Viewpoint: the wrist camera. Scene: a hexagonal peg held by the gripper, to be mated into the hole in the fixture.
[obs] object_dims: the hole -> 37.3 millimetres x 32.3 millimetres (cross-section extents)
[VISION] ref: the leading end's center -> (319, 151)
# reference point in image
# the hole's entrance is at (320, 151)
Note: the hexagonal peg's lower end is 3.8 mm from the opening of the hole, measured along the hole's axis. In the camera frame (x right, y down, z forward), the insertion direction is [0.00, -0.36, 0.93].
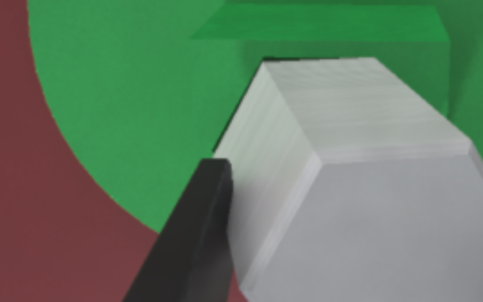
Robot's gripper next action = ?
Tilt the hexagonal peg's rear end 12.6° left and 2.4° farther from the camera, pivoting on its leading end. Move the hexagonal peg 1.2 mm farther from the camera. Then push it straight in.
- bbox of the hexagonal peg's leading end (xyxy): [224, 63, 409, 234]
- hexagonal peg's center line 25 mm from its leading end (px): (350, 202)
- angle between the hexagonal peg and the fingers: 16.7°
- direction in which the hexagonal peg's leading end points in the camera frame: [-0.22, -0.35, 0.91]
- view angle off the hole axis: 17.5°
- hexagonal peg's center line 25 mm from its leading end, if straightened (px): (310, 204)
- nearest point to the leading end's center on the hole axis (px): (319, 158)
